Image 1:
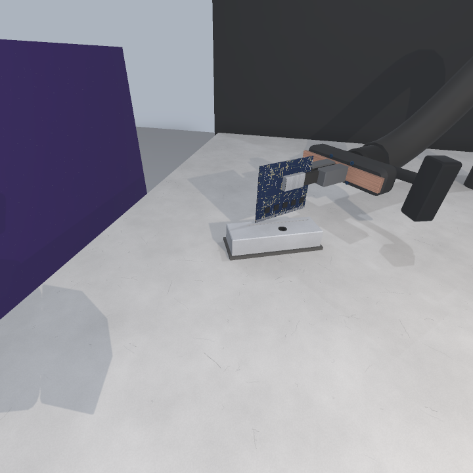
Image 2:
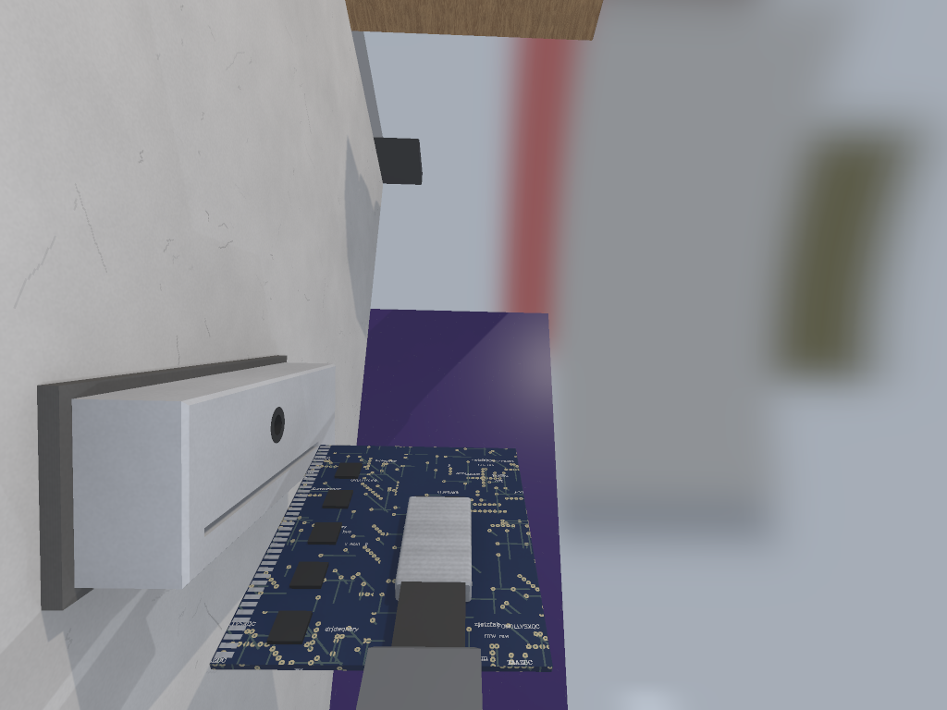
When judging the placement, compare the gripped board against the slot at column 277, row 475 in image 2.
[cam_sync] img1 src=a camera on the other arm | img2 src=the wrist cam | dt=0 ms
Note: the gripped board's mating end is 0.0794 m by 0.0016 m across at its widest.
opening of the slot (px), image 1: [278, 222]
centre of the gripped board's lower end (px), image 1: [280, 214]
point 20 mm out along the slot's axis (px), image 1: [280, 208]
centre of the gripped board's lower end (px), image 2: [279, 526]
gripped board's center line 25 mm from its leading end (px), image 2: [370, 527]
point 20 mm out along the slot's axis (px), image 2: [346, 476]
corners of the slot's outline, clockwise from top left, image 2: [207, 525], [317, 442], [317, 447], [207, 534]
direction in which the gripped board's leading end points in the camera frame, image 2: [-1.00, -0.02, -0.02]
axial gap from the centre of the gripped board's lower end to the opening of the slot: 3.5 mm
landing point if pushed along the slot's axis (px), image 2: [267, 526]
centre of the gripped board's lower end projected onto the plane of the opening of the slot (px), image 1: [280, 217]
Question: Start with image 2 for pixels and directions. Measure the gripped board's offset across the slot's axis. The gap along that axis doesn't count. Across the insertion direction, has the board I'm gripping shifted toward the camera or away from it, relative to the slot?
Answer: It has shifted toward the camera.
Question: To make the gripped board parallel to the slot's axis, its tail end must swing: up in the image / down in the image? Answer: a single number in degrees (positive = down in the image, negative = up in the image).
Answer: 0
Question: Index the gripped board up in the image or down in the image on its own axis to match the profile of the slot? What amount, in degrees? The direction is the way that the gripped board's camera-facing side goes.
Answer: 20 deg up
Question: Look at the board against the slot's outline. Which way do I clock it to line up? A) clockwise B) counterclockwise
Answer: A
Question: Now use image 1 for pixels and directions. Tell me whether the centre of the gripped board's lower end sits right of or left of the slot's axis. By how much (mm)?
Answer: 1.8 mm right
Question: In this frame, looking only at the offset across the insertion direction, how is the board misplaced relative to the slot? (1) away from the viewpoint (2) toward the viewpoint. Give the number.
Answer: 1
